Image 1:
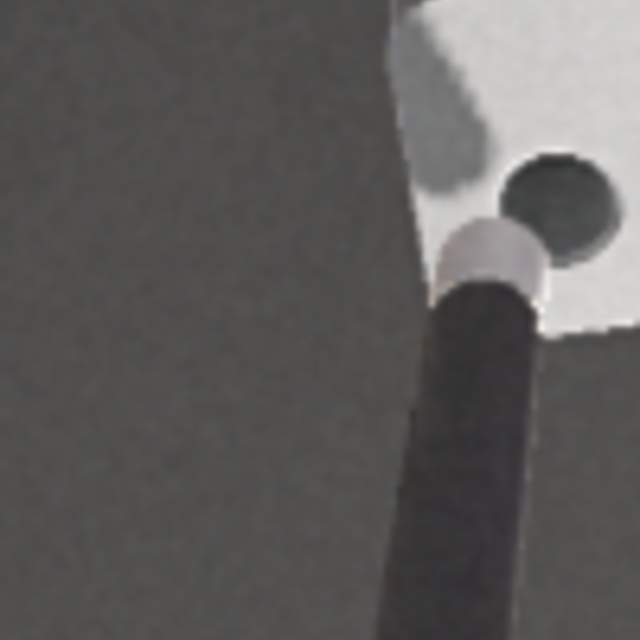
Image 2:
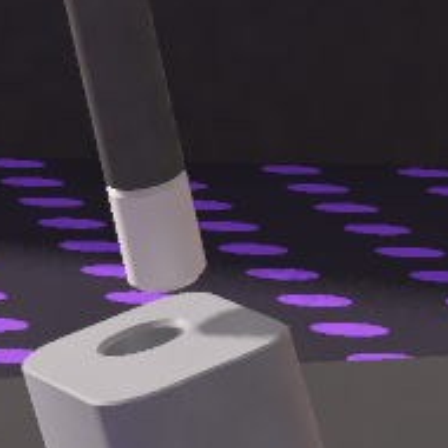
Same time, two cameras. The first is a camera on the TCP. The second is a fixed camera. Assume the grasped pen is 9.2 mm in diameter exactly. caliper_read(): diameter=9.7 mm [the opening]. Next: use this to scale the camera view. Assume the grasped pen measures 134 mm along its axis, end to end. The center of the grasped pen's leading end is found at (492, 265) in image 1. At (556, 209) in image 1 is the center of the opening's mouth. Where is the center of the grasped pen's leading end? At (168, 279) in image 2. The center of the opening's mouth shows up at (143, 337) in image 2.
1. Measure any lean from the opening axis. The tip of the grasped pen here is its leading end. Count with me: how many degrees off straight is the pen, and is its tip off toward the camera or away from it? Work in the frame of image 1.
8 degrees, away from the camera.
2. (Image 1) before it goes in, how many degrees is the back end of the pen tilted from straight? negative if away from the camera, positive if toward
+8°
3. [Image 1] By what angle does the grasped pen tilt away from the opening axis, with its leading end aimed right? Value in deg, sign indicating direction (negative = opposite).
+2
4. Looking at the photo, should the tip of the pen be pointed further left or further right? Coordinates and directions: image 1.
It should be pointed further left.
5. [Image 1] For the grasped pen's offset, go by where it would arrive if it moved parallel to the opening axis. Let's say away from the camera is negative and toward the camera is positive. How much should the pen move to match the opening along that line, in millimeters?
+2 mm
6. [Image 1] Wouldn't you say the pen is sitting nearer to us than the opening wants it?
No
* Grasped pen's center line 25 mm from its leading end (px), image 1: (475, 396)
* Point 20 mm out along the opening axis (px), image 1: (557, 338)
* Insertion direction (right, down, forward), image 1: [0.04, -0.67, 0.74]
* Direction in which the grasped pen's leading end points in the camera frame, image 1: [0.08, -0.56, 0.82]
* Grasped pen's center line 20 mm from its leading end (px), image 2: (133, 121)
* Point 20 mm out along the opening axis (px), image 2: (94, 175)
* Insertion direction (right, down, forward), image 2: [0.26, 0.94, 0.23]
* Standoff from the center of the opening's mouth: 5 mm
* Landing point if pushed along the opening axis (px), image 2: (180, 317)
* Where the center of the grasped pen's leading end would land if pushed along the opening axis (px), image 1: (493, 235)
